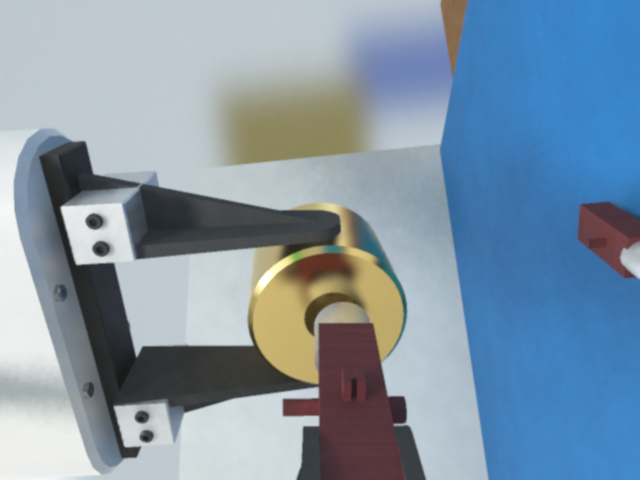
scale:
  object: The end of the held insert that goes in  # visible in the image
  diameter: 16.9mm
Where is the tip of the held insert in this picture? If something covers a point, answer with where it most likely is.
(342, 324)
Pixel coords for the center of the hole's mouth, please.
(332, 317)
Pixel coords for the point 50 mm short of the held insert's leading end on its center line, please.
(355, 461)
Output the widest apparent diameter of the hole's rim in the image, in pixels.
57 px
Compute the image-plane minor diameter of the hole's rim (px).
49 px
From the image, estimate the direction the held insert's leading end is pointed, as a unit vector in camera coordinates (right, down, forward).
[-0.01, -0.42, 0.91]
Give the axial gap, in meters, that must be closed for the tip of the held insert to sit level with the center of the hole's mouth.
0.0019 m
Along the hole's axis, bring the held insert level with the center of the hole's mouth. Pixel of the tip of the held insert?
(341, 321)
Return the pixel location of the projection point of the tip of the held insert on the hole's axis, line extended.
(333, 321)
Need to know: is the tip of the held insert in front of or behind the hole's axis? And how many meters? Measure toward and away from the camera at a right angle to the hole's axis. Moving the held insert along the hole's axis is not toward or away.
behind, 0.0019 m
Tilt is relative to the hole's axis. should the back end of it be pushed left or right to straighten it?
right
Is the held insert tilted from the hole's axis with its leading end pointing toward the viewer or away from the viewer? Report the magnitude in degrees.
toward, 1 deg
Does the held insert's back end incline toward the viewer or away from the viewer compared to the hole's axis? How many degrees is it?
away, 1 deg
